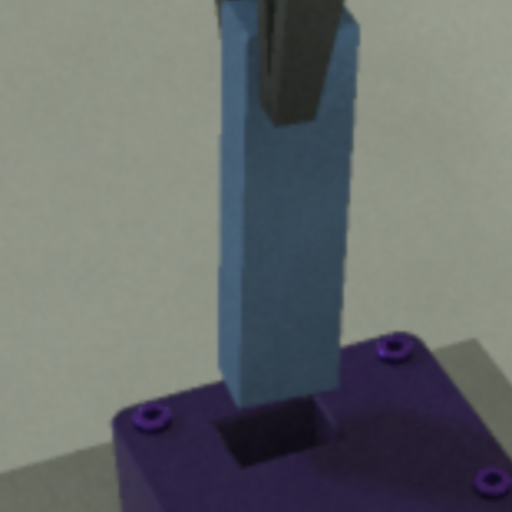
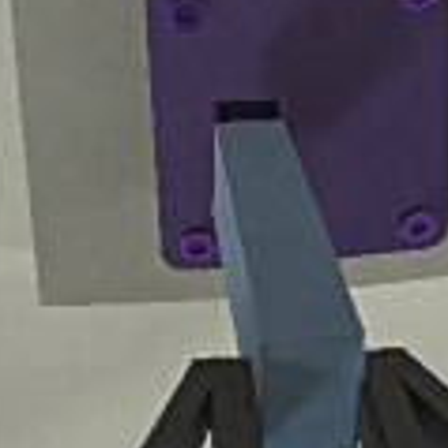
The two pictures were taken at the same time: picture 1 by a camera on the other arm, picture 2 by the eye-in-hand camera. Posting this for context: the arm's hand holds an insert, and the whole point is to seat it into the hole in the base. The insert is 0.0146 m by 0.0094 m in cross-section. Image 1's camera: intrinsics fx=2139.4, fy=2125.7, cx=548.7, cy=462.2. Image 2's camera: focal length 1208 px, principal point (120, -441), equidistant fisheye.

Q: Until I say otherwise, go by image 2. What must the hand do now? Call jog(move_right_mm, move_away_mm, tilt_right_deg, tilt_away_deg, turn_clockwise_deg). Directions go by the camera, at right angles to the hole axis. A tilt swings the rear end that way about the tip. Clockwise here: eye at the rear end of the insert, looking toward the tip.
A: jog(1.3, 0.9, -2, 3, -3)
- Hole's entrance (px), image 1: (278, 429)
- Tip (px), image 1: (277, 379)
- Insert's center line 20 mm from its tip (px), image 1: (281, 268)
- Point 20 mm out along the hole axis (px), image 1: (273, 320)
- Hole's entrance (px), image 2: (254, 147)
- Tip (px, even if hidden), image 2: (247, 167)
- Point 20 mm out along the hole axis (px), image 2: (265, 211)
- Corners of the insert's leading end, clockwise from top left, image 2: (217, 124), (279, 122), (277, 209), (216, 211)
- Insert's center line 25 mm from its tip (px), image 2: (269, 245)
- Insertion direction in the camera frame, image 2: [0.03, 0.05, 1.00]
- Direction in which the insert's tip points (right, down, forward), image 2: [0.00, 0.10, 0.99]
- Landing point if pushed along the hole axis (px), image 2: (244, 143)
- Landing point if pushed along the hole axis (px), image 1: (279, 422)

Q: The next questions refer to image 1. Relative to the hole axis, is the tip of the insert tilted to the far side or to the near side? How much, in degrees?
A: Far side, 1°

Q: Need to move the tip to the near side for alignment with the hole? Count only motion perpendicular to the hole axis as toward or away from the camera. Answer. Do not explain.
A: Yes
